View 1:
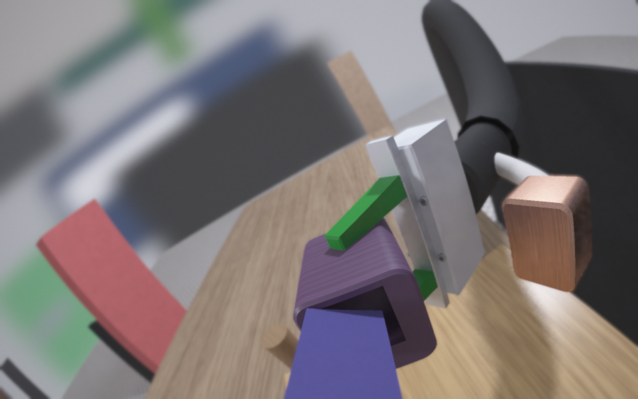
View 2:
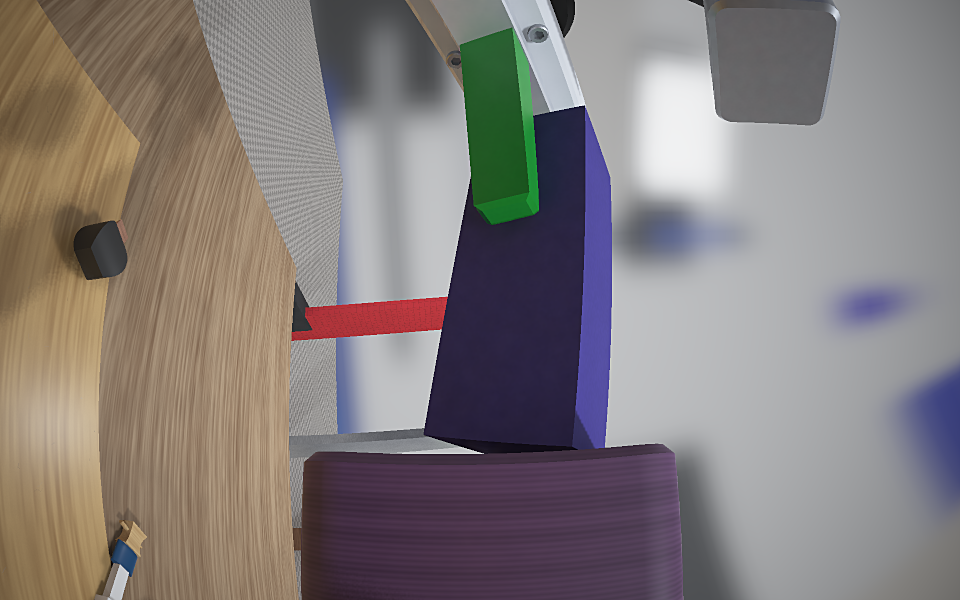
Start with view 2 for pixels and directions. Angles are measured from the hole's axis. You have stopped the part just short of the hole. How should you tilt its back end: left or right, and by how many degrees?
Left, 9.0°
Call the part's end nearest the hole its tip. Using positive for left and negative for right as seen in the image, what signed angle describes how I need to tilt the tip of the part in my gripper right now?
-9.0°
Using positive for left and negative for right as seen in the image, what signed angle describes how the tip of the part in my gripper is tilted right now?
9.0°
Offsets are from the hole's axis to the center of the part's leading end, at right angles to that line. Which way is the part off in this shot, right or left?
It's off to the left.
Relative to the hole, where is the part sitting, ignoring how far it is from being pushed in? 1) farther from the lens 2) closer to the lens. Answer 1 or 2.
1
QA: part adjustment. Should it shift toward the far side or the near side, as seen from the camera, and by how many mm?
Near side, 5.8 mm
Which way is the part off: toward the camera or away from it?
Away from the camera, 5.8 mm.
